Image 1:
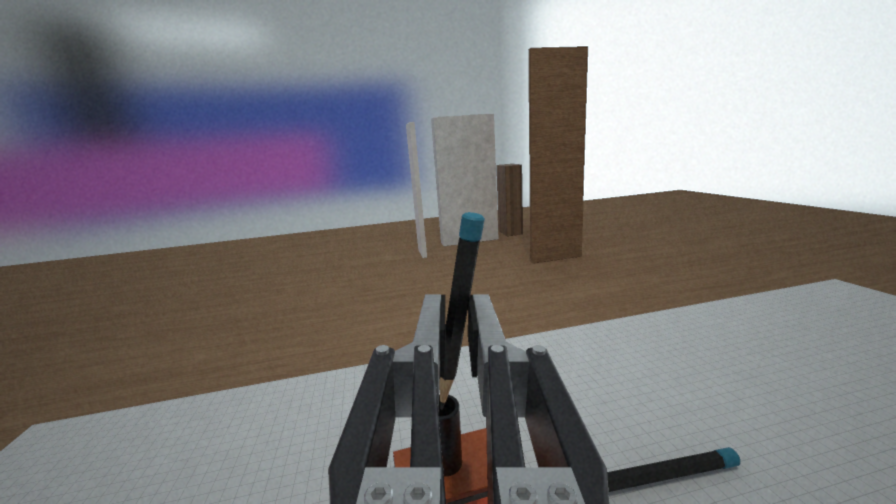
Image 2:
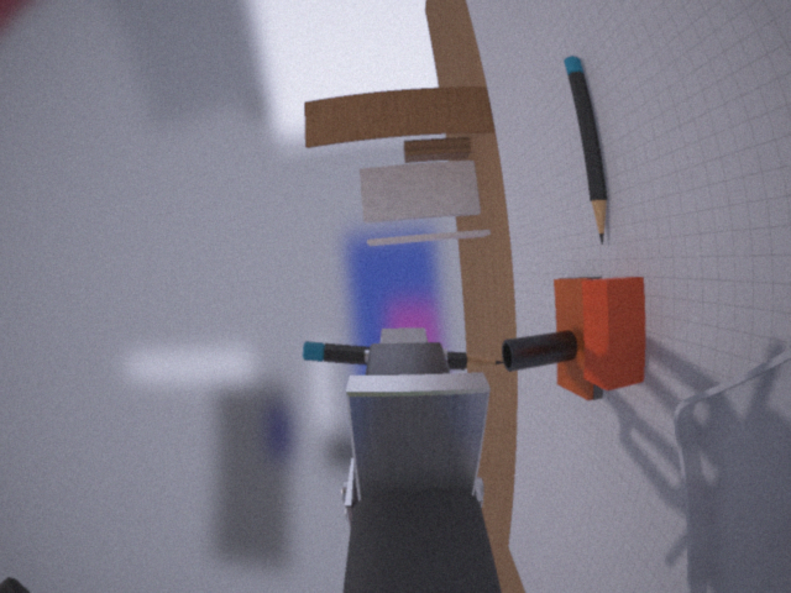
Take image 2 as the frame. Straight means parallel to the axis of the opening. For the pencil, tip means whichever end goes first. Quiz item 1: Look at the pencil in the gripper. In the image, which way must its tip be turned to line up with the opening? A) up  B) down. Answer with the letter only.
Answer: A
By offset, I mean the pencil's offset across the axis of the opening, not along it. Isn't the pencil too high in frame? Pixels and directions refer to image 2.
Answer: No
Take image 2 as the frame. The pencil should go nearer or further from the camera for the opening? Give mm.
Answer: Further, 7.0 mm.
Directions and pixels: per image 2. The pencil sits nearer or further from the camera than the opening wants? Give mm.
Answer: Nearer, 7.0 mm.
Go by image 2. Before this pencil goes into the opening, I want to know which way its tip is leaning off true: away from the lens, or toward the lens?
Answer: Away from the lens
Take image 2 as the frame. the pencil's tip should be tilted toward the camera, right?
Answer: yes
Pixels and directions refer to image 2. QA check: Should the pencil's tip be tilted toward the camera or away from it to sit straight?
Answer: The tip should be tilted 5.2° toward the camera.
